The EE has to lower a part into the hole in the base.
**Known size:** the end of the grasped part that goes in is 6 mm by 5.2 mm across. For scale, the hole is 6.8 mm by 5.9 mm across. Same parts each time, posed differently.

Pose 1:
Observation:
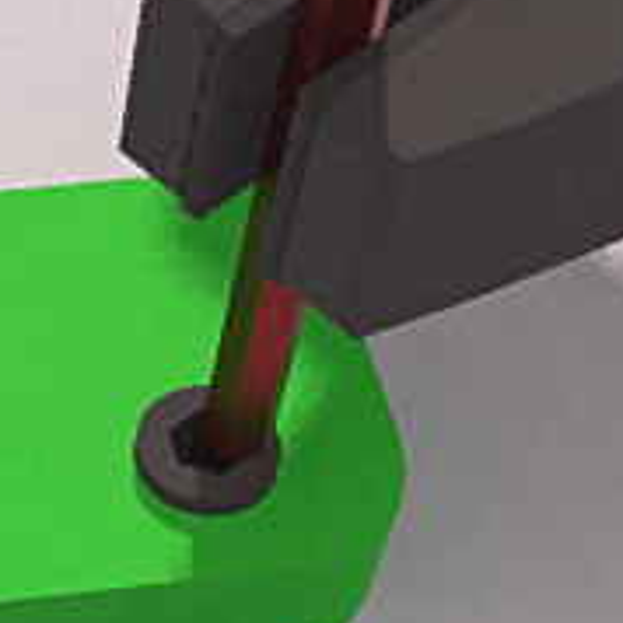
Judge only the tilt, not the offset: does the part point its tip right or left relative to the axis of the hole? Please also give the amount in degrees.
0°

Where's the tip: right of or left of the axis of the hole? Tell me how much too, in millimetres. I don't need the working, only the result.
Right, 1.9 mm

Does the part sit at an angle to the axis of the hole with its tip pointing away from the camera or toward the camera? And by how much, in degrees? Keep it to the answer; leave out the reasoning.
Away, 1°

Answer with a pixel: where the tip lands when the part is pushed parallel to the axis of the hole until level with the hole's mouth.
(234, 438)

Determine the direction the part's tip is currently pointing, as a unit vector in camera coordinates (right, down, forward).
[0.00, 0.59, 0.80]

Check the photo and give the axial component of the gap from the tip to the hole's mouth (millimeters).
0.8 mm

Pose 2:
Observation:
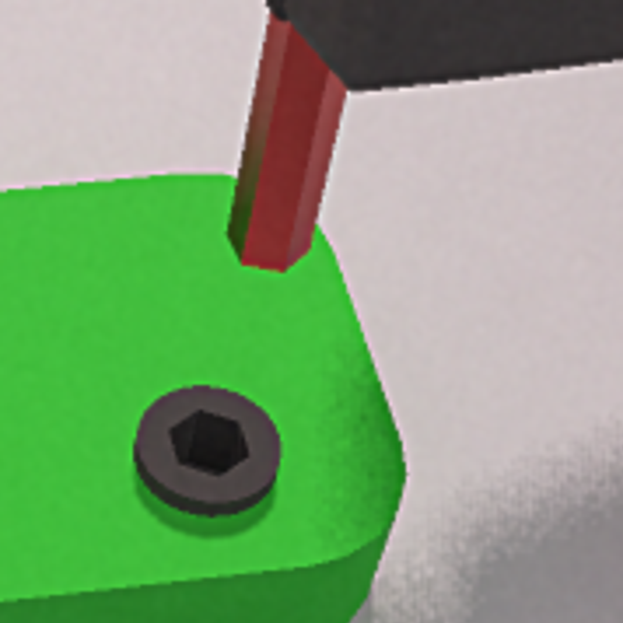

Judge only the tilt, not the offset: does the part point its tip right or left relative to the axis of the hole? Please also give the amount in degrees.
Right, 1°

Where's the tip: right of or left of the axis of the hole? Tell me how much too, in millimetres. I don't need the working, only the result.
Right, 0.7 mm

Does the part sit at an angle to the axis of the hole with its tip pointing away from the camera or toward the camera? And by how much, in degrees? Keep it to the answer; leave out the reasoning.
Toward, 1°

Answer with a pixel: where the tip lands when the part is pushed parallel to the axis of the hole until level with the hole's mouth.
(215, 454)

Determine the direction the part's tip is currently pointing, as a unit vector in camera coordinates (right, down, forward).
[0.00, 0.62, 0.78]

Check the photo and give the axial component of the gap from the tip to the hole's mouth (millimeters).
25.2 mm

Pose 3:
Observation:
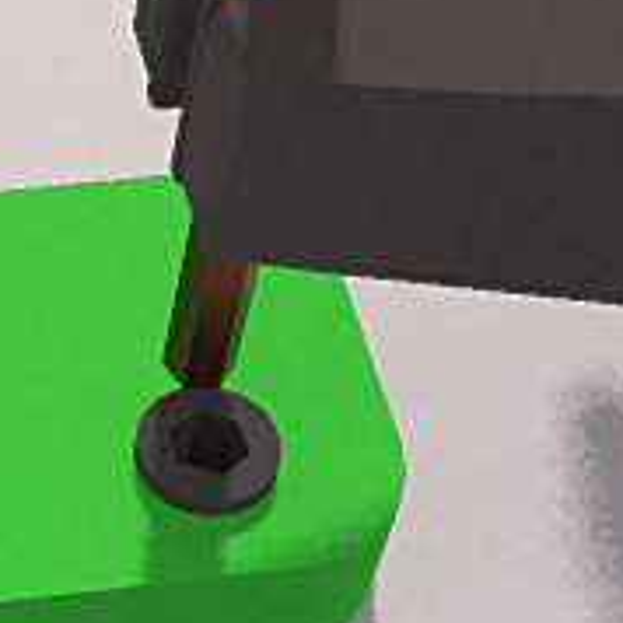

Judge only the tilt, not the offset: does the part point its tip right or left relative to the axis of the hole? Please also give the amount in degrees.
0°

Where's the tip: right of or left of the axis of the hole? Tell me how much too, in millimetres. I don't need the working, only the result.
Left, 2.3 mm

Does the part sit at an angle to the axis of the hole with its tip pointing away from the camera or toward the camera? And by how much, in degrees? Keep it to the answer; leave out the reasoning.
0°

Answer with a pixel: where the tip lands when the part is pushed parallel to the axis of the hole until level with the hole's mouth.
(194, 379)

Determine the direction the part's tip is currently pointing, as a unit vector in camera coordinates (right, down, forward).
[-0.01, 0.60, 0.80]

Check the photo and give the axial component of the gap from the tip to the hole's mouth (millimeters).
1.7 mm

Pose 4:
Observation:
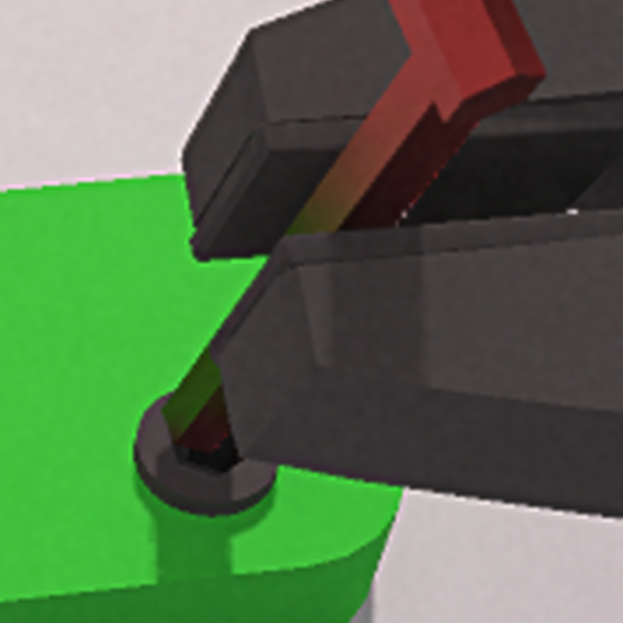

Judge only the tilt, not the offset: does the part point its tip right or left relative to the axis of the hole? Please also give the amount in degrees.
Left, 9°

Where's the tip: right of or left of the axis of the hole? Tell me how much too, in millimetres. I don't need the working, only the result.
Left, 1.4 mm

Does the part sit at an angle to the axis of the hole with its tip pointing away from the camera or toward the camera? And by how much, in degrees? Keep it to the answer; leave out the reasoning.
Away, 16°

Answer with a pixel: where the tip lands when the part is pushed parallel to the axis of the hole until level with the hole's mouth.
(193, 433)

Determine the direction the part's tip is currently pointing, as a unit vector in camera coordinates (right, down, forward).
[-0.09, 0.32, 0.94]

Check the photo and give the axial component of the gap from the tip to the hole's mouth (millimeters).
1.8 mm

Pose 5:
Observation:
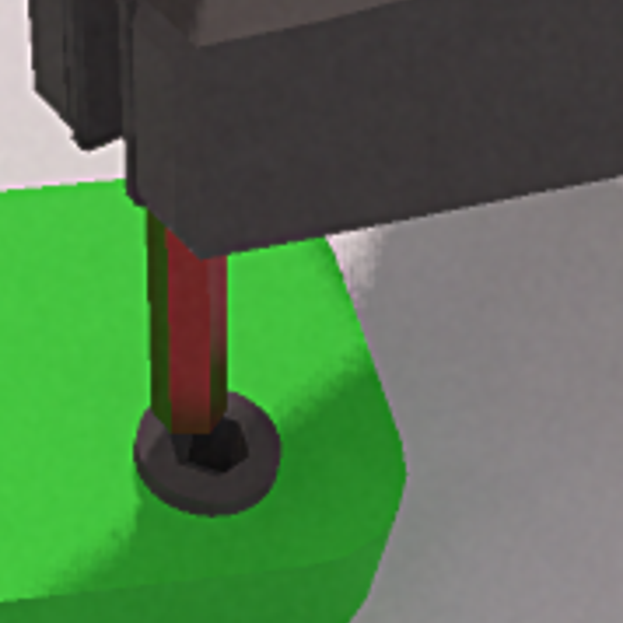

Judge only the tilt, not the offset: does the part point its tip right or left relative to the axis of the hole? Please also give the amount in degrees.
Right, 10°

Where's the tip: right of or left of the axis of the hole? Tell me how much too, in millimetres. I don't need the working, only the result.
Left, 2.0 mm

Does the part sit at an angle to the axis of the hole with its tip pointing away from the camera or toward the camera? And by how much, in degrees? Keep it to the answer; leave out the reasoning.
Toward, 6°

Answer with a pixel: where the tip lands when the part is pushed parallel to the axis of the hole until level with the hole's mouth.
(185, 431)

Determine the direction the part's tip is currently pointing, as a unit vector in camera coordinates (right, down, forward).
[0.12, 0.70, 0.70]

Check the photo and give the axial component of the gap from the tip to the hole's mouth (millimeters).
2.4 mm

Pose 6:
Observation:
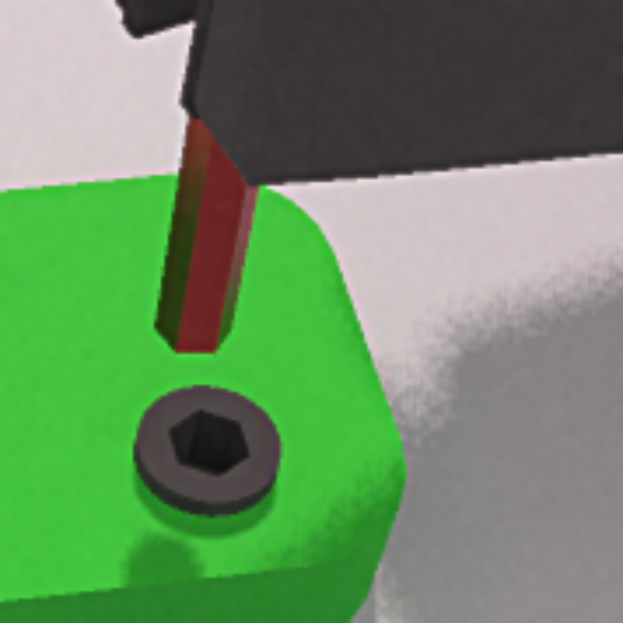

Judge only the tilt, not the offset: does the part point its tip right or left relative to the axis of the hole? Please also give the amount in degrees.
Right, 2°

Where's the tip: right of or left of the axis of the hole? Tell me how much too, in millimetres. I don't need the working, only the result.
Left, 3.2 mm

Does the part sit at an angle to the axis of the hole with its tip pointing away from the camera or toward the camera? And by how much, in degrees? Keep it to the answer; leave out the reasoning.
Toward, 5°

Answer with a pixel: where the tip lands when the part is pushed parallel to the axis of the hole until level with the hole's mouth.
(174, 411)

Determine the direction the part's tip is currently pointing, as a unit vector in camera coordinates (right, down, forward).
[-0.01, 0.67, 0.74]

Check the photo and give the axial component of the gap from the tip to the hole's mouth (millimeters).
10.1 mm

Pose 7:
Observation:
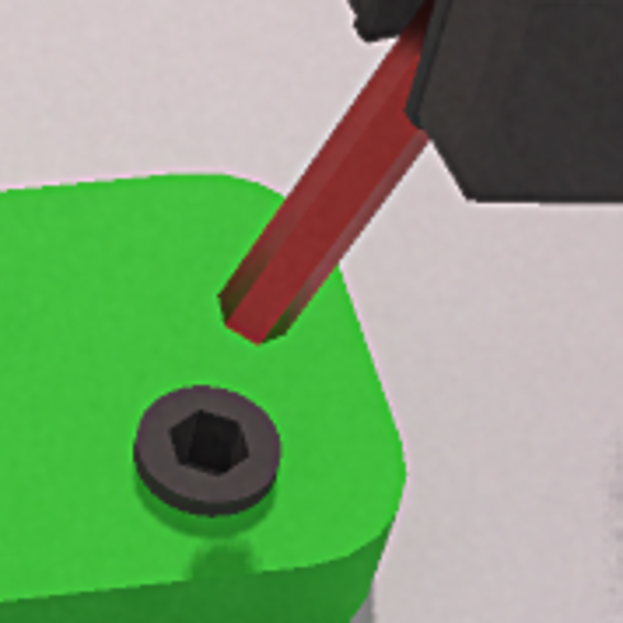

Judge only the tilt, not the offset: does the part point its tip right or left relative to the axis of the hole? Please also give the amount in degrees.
Left, 16°

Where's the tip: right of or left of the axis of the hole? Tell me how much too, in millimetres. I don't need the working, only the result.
Right, 0.7 mm

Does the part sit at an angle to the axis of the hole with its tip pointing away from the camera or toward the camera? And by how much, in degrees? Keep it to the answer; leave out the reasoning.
Toward, 5°

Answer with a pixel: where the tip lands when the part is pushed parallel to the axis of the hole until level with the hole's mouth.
(227, 405)

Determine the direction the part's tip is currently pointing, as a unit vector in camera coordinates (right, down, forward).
[-0.30, 0.57, 0.76]

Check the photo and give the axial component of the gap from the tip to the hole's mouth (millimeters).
11.2 mm

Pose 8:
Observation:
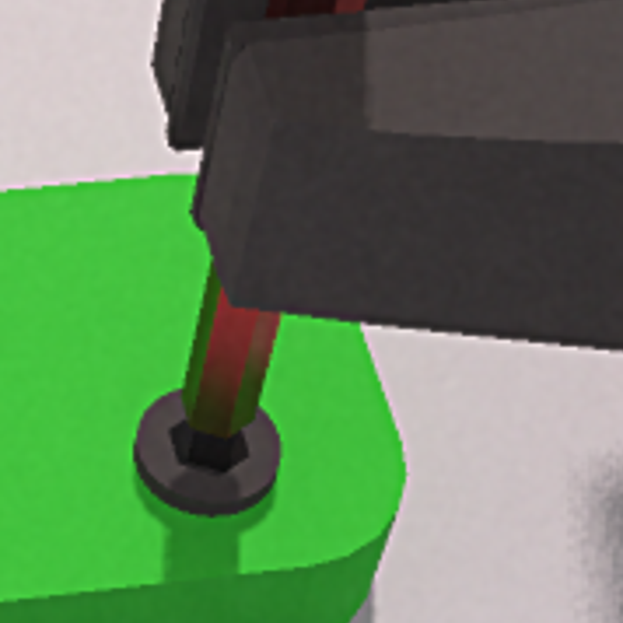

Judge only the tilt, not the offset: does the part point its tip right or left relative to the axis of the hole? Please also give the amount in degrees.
0°

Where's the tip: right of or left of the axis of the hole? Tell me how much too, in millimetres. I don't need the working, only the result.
0.0 mm

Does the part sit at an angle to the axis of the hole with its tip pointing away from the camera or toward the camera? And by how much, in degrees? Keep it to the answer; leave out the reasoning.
0°

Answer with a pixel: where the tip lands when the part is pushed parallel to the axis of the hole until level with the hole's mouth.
(209, 442)

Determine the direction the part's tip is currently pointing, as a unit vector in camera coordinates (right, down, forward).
[-0.01, 0.60, 0.80]

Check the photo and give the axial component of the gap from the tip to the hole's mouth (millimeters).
4.2 mm
